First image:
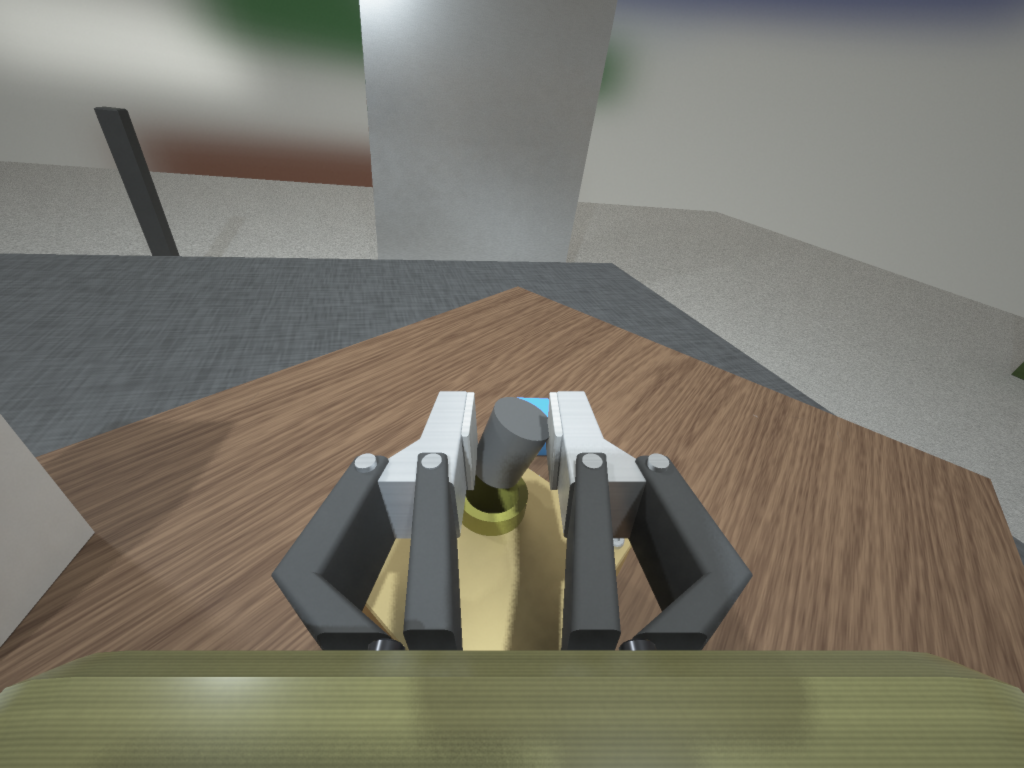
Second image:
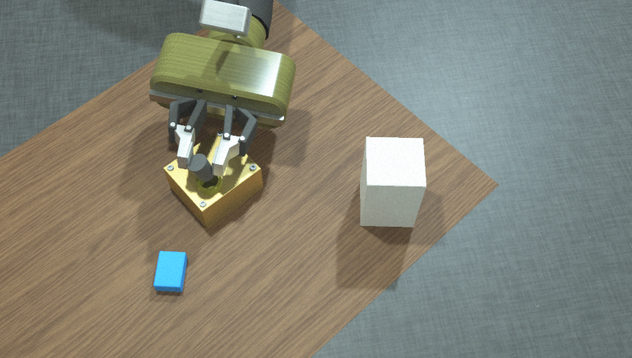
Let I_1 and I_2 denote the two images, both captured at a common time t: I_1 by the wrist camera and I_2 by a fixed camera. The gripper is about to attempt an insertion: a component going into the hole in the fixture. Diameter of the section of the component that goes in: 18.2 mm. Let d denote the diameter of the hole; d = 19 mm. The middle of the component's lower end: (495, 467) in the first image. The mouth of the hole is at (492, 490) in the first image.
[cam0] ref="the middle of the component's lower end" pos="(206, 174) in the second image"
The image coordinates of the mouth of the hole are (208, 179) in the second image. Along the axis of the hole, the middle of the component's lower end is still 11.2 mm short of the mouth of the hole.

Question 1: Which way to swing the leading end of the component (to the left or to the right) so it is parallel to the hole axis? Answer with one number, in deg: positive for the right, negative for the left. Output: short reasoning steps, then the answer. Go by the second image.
Leading end at (206, 174)
20 mm back along its center line: (198, 163)
If it were straight, that would be at (203, 163)
The difference has a component of 5.8 px to the left
At about 1.08 px/mm, that's 5.8 / 1.08 = 5.4 mm
Its back end leans asin(5.4 / 20) = 16° that way, so its leading end points to the right
Final answer: -16
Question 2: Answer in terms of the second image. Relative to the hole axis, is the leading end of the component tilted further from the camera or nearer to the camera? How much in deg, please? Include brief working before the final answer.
Leading end at (206, 174)
20 mm back along its center line: (198, 163)
If it were straight, that would be at (203, 163)
The difference has a component of 1.6 px further from the camera
At about 0.91 px/mm, that's 1.6 / 0.91 = 1.8 mm
Its back end leans asin(1.8 / 20) = 5° that way, so its leading end points nearer to the camera
Final answer: Nearer, 5 degrees
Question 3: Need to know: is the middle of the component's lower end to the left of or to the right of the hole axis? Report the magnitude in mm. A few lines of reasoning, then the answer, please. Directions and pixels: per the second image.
Leading end at (206, 174), hole at (208, 179)
Gap along the axis ≈ 11.2 mm
Pushed straight in, it lands at (208, 179)
Its miss has a component of 0.2 px to the left
Scale that way ≈ 1.04 px/mm
Offset = 0.2 / 1.04 = 0.2 mm
Final answer: Left, 0.2 mm
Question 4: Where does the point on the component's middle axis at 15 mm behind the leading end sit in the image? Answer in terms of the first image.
(513, 435)
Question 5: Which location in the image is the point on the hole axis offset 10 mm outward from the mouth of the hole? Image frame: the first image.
(495, 470)
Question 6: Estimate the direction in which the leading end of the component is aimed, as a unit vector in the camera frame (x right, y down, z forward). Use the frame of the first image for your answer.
[-0.39, 0.78, 0.49]
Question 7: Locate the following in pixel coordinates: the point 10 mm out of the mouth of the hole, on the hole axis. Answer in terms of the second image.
(207, 174)
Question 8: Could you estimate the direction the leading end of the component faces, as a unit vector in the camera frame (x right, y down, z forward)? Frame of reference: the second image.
[0.28, 0.48, 0.83]
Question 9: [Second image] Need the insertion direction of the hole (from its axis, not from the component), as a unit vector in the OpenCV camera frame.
[0.00, 0.50, 0.87]
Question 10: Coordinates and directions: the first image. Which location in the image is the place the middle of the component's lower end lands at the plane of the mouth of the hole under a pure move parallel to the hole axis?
(492, 490)
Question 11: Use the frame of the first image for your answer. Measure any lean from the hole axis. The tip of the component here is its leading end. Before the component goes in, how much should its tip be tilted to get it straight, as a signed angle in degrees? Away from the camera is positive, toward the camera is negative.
+3°
